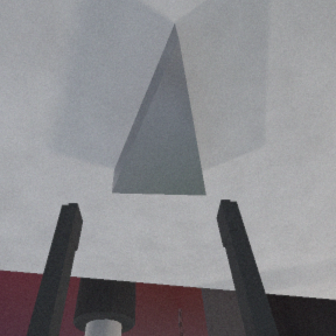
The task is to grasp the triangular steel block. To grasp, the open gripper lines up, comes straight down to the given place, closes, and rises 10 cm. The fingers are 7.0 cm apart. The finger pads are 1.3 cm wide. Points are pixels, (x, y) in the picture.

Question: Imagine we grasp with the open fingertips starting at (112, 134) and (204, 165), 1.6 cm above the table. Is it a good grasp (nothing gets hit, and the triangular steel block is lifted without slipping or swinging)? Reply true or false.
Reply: false
